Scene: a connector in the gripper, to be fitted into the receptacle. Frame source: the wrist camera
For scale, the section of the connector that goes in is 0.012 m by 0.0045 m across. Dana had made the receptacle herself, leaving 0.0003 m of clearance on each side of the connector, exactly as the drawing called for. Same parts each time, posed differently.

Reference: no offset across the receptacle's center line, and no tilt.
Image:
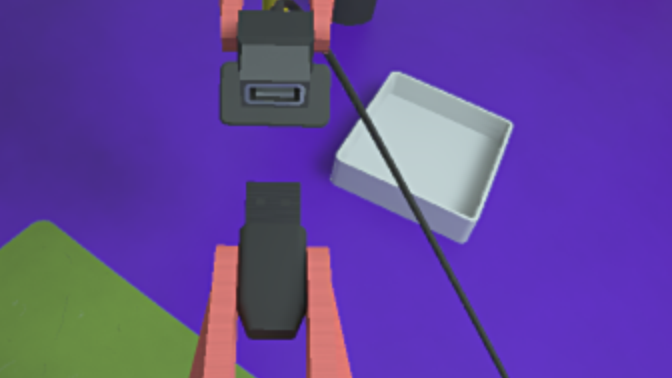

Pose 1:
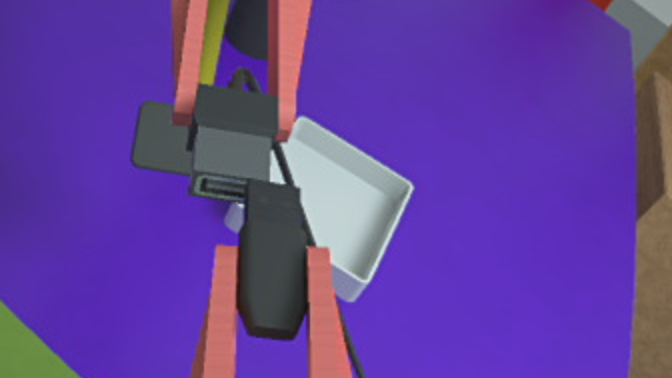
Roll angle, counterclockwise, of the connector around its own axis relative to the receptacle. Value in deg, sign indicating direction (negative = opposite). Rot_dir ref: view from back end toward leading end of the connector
-3
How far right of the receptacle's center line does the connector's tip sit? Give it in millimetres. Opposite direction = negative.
9.8
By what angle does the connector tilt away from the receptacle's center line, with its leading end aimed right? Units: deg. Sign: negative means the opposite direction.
0
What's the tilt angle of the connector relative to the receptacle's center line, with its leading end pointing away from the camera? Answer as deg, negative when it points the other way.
0
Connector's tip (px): [272, 187]

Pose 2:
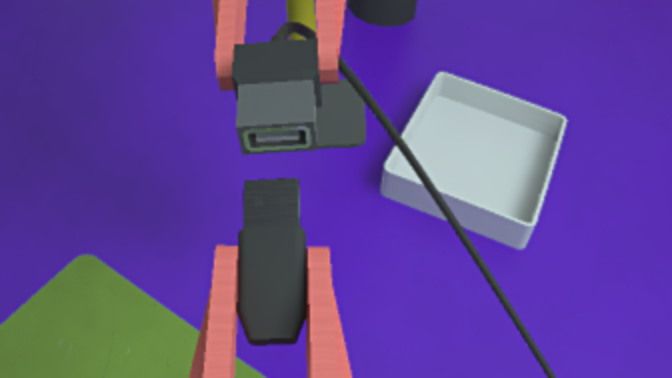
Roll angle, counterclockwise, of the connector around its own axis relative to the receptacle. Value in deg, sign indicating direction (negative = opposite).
-1
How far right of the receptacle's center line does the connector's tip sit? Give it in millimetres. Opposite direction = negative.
-1.1
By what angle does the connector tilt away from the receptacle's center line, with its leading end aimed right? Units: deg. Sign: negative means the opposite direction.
-1
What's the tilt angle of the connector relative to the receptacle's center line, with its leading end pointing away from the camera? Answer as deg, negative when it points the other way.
-8
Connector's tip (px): [271, 183]

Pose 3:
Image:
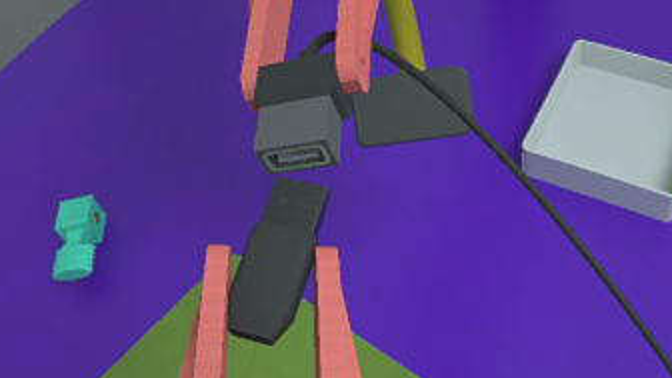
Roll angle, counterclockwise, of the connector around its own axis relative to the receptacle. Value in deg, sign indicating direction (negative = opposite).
-12
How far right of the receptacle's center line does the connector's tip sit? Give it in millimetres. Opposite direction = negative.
2.3
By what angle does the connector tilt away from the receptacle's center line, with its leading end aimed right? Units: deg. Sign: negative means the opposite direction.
12
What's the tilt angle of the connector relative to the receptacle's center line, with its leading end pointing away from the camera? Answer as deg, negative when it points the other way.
-6
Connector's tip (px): [303, 186]

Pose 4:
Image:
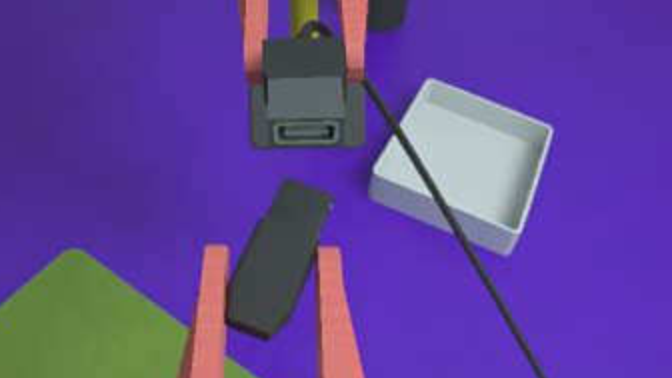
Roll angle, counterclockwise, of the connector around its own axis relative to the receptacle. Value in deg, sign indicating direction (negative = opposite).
-8
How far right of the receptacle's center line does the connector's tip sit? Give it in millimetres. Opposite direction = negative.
0.2
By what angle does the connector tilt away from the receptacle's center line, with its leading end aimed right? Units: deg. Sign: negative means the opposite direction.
21
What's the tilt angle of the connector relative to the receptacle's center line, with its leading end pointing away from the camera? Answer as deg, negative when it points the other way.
0
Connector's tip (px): [308, 190]
